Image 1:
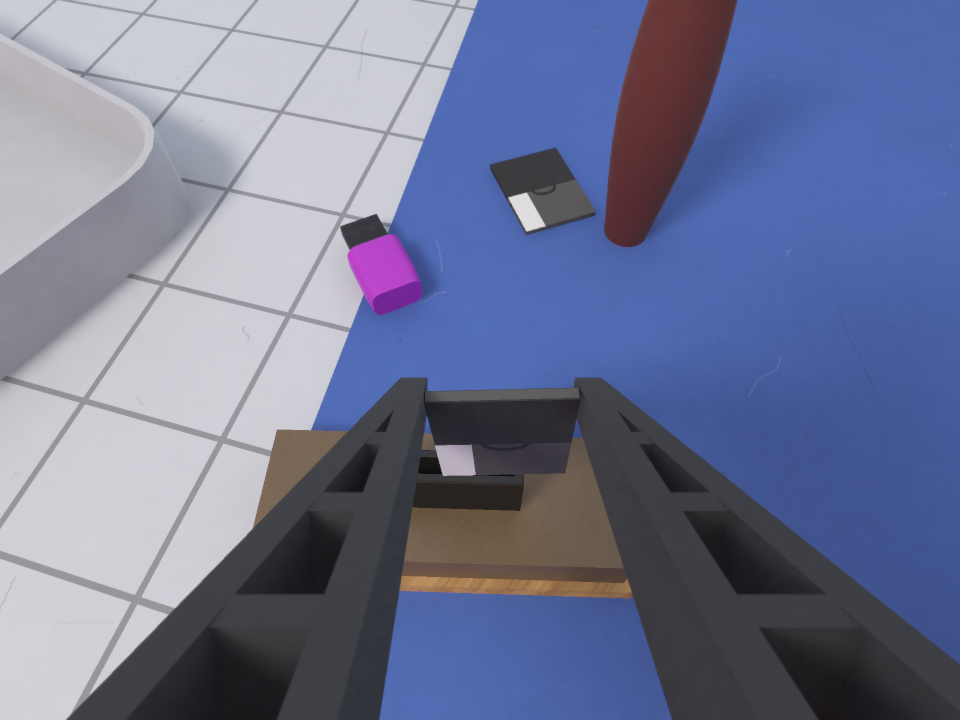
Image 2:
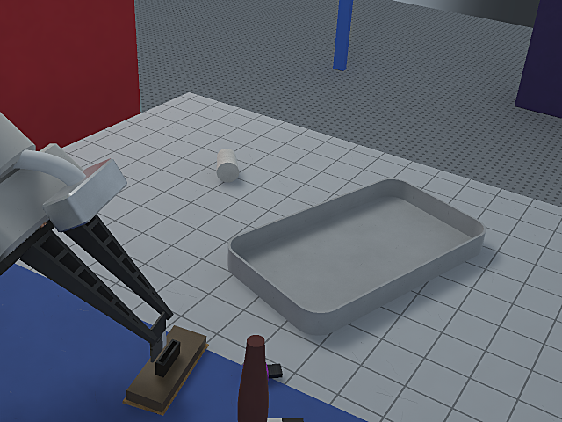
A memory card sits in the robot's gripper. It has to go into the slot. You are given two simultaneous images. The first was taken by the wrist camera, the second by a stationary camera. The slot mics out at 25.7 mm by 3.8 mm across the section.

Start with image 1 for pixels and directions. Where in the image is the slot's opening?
(453, 466)
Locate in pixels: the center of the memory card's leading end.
(503, 469)
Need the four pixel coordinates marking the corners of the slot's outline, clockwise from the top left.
(392, 456), (514, 459), (515, 476), (390, 472)
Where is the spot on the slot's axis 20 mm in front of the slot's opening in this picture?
(450, 417)
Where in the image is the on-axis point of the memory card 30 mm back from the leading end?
(501, 400)
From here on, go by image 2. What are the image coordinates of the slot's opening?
(168, 351)
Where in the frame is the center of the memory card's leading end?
(158, 353)
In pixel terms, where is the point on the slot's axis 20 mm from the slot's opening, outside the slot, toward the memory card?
(169, 333)
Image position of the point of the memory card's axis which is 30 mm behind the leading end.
(157, 322)
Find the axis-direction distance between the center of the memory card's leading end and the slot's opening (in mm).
6 mm
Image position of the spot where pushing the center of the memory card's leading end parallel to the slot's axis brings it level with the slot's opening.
(158, 358)
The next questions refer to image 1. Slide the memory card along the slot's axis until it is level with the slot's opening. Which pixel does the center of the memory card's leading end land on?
(502, 482)
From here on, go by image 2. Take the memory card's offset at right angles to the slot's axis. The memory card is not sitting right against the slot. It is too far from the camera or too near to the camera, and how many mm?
Too near to the camera, by 8 mm.
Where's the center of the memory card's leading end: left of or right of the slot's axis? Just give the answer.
left
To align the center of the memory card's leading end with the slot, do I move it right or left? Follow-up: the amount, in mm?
right, 7 mm
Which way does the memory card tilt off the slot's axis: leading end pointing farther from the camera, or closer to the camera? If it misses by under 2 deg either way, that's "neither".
closer
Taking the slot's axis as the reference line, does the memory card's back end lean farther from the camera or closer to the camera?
farther
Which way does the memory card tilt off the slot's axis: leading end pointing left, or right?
right
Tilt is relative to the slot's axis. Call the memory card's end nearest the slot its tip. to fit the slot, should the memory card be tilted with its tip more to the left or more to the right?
left
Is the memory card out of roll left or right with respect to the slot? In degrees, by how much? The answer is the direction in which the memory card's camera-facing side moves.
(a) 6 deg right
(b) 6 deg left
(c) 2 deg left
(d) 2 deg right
d
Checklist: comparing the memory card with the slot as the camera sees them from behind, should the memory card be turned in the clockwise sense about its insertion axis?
Yes
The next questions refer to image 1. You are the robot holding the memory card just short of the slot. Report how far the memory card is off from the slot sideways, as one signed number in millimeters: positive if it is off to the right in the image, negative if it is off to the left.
+10 mm
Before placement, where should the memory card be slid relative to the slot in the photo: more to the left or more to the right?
It should be slid more to the left.
